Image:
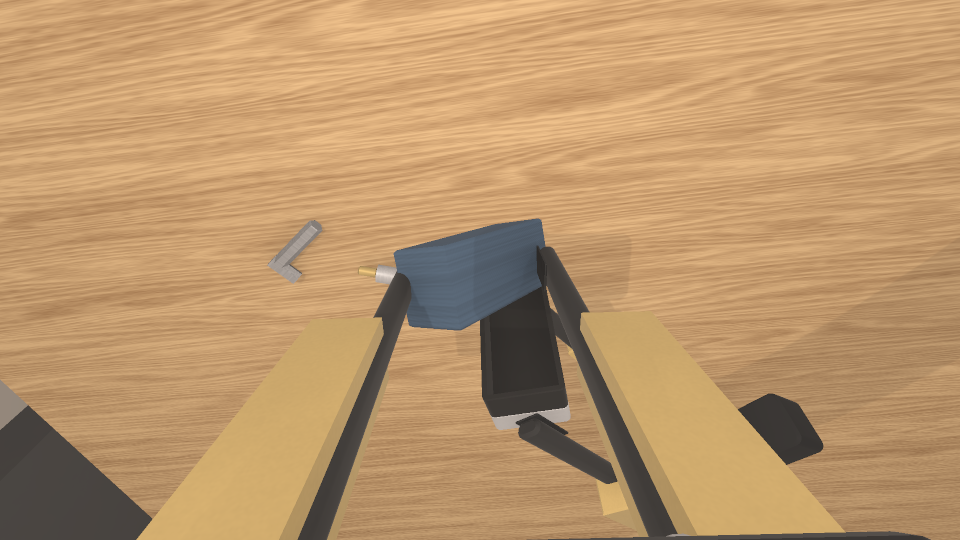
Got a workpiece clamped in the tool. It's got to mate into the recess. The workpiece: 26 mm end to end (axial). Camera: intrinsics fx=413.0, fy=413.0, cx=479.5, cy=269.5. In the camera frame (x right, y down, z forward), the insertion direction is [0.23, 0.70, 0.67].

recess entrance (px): (515, 323)
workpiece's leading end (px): (487, 302)
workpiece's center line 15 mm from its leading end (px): (479, 263)
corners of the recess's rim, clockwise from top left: (482, 277), (537, 267), (559, 384), (487, 395)
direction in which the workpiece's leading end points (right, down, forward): [0.18, 0.97, 0.16]
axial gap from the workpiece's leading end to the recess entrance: 17.9 mm
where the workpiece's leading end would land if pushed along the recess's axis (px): (496, 331)

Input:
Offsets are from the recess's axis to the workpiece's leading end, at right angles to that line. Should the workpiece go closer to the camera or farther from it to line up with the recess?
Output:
Farther

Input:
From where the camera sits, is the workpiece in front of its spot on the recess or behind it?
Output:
in front

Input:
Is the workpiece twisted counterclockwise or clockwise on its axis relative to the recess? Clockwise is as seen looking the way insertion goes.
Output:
clockwise

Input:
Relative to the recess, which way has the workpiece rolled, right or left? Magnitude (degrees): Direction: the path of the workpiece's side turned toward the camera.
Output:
left, 32 degrees

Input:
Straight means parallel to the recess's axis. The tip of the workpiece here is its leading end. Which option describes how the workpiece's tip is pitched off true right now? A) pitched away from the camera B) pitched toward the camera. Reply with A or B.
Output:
B
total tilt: 34 degrees
